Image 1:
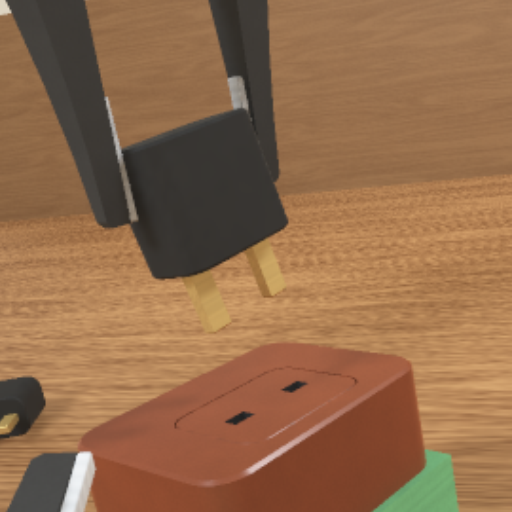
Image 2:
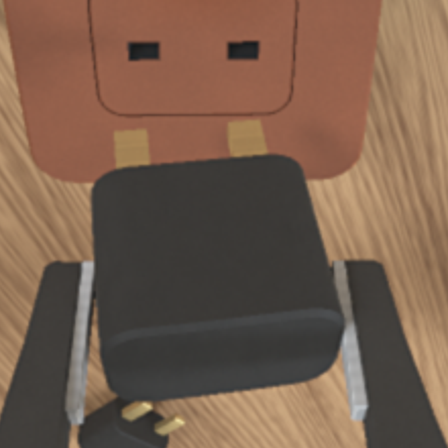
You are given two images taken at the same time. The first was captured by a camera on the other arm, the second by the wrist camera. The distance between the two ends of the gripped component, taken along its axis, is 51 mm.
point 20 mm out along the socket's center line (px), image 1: (254, 336)
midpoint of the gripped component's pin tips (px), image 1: (248, 310)
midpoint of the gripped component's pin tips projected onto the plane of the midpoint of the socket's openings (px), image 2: (190, 53)
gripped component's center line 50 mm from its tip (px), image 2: (224, 357)
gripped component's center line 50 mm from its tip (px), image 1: (176, 135)
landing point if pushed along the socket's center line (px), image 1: (267, 400)
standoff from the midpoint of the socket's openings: 27.3 mm
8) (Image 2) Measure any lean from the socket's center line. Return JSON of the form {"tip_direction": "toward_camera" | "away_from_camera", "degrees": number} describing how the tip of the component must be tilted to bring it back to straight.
{"tip_direction": "away_from_camera", "degrees": 6}
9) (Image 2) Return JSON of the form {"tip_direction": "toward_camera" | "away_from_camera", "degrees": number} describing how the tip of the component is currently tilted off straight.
{"tip_direction": "toward_camera", "degrees": 6}
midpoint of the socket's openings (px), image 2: (193, 50)
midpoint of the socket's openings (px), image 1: (268, 401)
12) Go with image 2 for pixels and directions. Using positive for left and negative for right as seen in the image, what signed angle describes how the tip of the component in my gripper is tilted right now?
8°
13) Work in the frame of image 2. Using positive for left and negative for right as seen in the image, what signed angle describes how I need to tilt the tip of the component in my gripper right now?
-8°
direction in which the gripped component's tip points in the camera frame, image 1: [0.30, 0.89, 0.34]
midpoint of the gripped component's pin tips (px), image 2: (187, 131)
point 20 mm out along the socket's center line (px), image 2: (190, 105)
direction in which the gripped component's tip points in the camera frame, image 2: [-0.21, -0.71, 0.68]
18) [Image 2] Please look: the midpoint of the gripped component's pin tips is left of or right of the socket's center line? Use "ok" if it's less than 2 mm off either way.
ok
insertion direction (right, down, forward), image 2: [-0.09, -0.63, 0.77]
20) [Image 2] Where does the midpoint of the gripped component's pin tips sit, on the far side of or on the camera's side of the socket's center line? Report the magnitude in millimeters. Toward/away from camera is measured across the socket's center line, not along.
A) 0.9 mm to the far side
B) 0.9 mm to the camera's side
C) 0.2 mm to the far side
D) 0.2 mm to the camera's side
A
